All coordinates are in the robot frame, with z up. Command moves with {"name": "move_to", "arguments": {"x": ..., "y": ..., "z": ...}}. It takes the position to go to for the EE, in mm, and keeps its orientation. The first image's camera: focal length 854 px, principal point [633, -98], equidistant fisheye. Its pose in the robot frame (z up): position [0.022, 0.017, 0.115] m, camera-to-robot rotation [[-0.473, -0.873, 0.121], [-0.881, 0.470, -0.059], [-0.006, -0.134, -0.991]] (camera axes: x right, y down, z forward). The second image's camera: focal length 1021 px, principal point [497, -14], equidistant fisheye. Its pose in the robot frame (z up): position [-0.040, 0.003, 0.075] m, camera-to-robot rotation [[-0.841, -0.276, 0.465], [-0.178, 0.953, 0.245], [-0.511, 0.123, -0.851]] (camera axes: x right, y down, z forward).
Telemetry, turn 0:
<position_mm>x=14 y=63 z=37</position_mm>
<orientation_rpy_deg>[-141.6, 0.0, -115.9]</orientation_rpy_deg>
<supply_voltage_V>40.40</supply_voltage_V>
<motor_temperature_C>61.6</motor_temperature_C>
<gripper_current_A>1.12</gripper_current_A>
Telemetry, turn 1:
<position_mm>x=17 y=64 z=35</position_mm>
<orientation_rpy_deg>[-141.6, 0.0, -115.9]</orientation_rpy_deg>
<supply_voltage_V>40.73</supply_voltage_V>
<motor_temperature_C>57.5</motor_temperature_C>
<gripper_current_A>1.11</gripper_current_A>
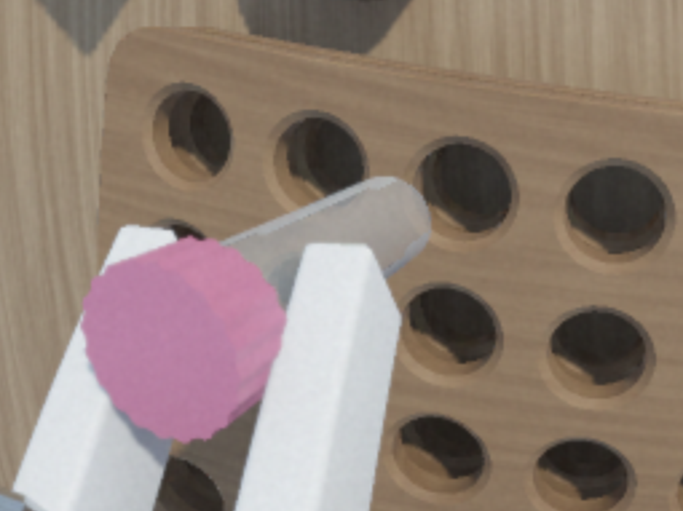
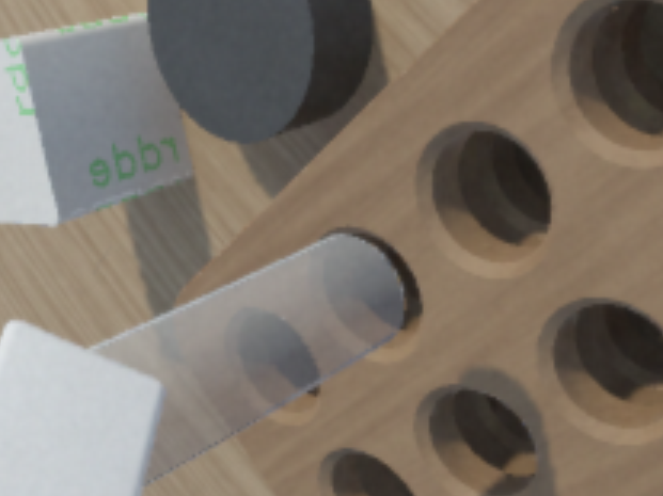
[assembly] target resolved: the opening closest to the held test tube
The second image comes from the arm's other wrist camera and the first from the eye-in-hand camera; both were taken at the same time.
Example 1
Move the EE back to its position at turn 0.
{"name": "move_to", "arguments": {"x": 14, "y": 63, "z": 37}}
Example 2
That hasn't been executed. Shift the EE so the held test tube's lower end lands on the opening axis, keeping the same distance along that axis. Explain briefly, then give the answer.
Now at x=17 y=64 z=35
Move by x=-3 y=-6 z=0
x: 17 - 3 = 14
y: 64 - 6 = 58
z: 35 + 0 = 35
Final answer: {"name": "move_to", "arguments": {"x": 14, "y": 58, "z": 35}}
